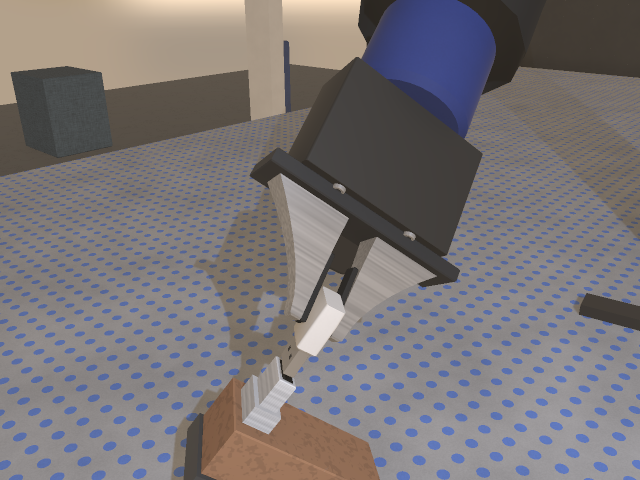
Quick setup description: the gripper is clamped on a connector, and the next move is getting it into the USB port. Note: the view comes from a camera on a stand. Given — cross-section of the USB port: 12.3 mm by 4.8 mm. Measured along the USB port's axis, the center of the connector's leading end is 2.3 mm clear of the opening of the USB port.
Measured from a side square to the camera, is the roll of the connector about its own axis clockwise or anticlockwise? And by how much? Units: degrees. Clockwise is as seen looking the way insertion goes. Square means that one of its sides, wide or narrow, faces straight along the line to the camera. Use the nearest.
23 deg anticlockwise
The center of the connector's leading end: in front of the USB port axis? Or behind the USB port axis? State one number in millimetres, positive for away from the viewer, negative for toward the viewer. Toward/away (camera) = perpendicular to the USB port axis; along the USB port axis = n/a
-1.1
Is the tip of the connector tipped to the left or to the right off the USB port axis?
Right
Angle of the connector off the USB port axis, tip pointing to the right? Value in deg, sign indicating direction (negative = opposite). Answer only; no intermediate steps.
3
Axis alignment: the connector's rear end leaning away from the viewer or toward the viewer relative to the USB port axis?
Toward
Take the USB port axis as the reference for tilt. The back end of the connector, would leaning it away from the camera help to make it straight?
Yes
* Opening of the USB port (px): (286, 371)
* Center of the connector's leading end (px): (286, 366)
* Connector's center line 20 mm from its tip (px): (315, 325)
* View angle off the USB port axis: 64 deg
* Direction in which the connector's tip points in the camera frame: [-0.54, 0.80, 0.27]
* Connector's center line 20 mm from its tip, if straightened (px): (318, 326)
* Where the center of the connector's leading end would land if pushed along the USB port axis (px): (283, 370)
